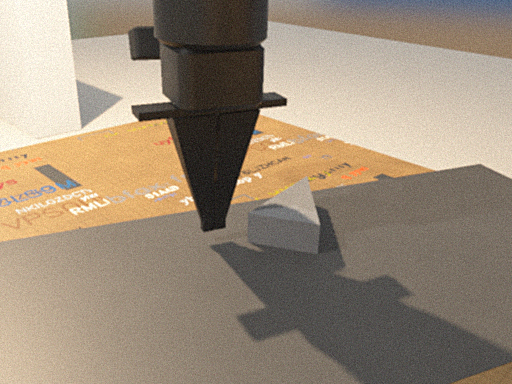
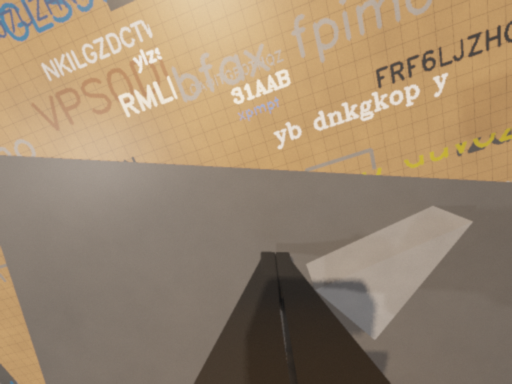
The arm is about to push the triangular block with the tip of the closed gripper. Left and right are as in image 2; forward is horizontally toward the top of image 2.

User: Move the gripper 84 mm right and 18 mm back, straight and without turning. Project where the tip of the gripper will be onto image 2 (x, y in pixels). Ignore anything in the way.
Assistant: (401, 283)

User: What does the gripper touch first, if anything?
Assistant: The triangular block
